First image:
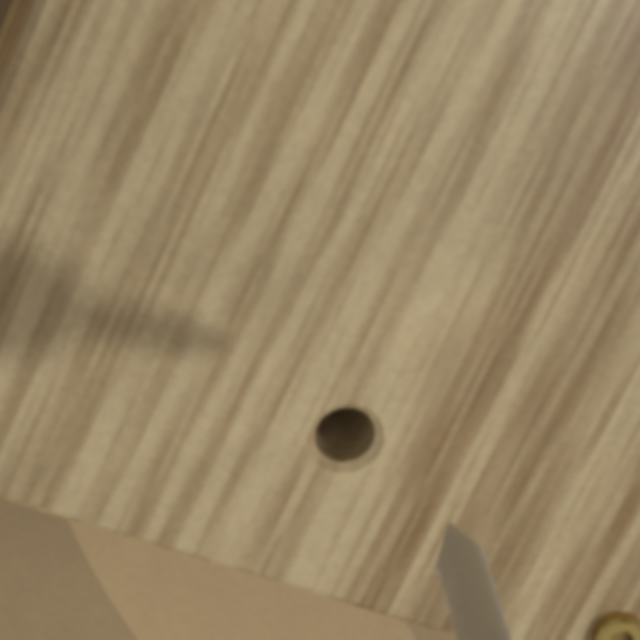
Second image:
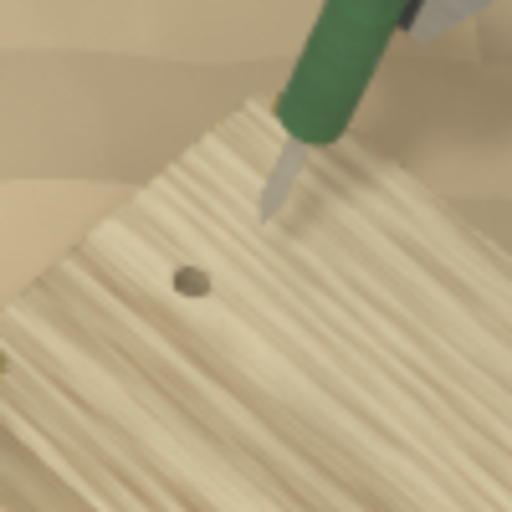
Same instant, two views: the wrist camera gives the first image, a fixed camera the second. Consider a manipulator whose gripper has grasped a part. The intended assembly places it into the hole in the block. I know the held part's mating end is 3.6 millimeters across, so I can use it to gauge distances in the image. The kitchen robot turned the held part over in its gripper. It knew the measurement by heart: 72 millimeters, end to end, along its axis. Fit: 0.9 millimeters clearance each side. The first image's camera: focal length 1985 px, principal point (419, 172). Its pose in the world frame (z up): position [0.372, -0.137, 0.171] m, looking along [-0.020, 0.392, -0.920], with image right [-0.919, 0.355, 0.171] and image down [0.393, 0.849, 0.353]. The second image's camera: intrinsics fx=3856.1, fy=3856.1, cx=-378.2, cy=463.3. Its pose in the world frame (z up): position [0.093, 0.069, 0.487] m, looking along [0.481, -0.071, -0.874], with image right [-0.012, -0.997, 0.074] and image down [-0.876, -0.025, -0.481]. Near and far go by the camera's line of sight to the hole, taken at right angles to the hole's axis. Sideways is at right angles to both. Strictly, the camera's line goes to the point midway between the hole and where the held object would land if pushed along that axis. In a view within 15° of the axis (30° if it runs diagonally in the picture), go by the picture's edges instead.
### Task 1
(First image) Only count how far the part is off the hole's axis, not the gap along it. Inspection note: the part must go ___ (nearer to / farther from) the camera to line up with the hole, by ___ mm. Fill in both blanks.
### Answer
Farther from, 4.5 mm
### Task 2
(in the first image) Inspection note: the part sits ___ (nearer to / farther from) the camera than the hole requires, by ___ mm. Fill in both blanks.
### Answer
Nearer to, 4.5 mm
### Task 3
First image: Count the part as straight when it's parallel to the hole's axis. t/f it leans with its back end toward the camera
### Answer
true
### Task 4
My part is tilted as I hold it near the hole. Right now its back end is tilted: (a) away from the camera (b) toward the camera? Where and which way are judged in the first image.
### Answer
b
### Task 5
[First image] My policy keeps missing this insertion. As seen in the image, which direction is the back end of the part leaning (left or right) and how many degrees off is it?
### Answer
Left, 2 degrees
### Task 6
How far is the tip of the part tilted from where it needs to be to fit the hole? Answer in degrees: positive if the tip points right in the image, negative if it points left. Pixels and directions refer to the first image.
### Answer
+2°
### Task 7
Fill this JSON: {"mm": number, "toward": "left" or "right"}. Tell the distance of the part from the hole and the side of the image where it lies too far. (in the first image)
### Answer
{"mm": 5.8, "toward": "right"}
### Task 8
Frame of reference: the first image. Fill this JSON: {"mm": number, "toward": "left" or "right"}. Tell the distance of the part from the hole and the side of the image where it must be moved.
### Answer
{"mm": 5.8, "toward": "left"}
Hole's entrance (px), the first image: (346, 438)
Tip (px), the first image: (450, 525)
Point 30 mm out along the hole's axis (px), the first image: (402, 634)
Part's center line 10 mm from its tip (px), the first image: (471, 596)
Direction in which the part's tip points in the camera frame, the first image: [-0.13, -0.32, 0.94]
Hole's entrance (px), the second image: (192, 279)
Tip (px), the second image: (261, 222)
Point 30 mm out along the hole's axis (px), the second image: (236, 165)
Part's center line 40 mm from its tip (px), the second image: (343, 50)
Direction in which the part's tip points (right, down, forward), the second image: [-0.12, 0.50, 0.86]
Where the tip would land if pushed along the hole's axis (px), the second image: (222, 317)
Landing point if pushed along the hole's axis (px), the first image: (395, 373)
